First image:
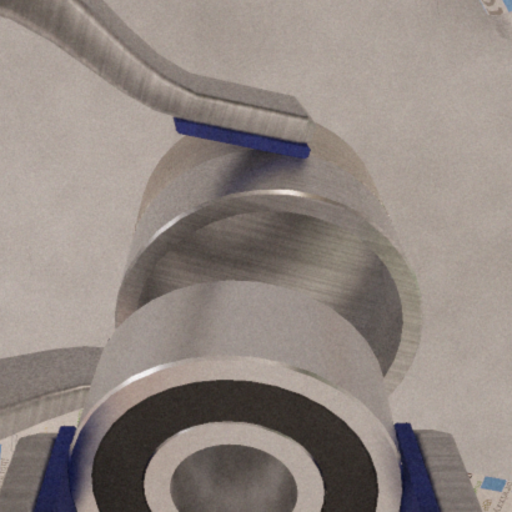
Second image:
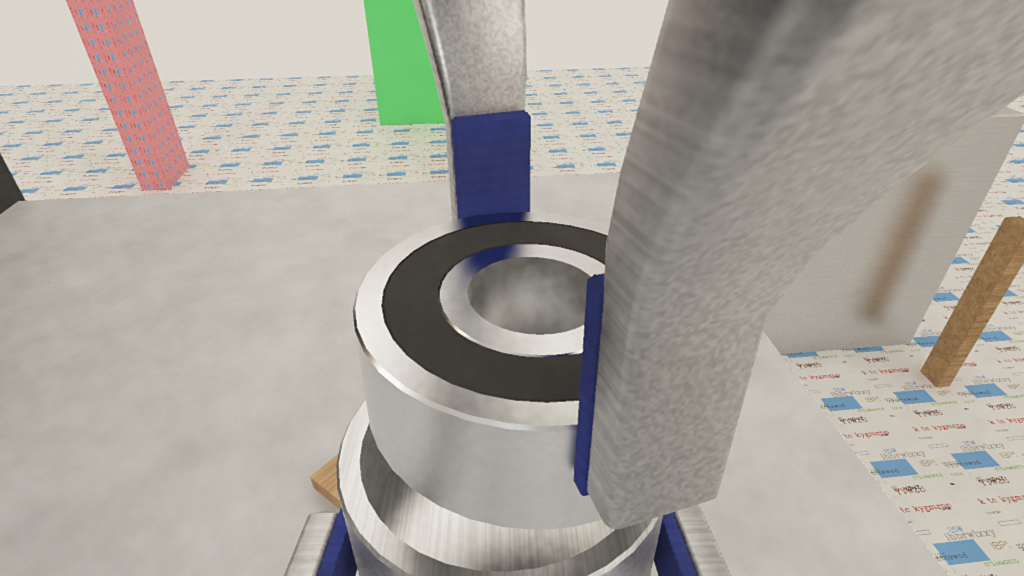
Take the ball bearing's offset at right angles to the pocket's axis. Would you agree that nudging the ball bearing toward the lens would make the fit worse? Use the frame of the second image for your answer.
Yes
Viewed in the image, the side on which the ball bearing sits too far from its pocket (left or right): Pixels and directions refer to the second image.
Right
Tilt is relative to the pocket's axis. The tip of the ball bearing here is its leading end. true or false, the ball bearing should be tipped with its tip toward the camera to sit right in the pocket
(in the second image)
true
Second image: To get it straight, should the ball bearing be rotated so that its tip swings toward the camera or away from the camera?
Toward the camera
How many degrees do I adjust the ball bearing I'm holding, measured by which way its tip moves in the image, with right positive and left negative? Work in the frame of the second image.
2.3°
